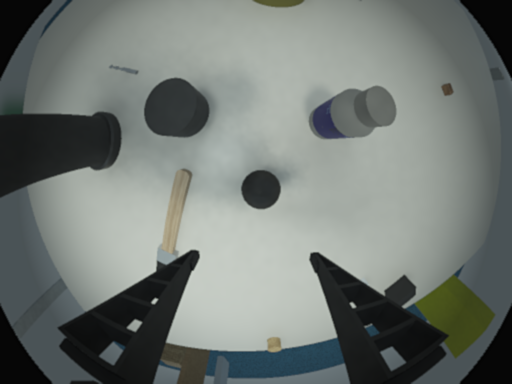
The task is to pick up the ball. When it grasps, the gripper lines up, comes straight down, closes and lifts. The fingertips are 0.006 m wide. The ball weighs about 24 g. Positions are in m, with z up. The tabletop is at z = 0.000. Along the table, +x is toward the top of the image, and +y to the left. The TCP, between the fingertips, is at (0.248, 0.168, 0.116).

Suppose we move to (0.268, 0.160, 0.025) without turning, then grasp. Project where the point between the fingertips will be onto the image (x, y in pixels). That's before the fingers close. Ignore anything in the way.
(263, 188)

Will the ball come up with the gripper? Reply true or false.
true
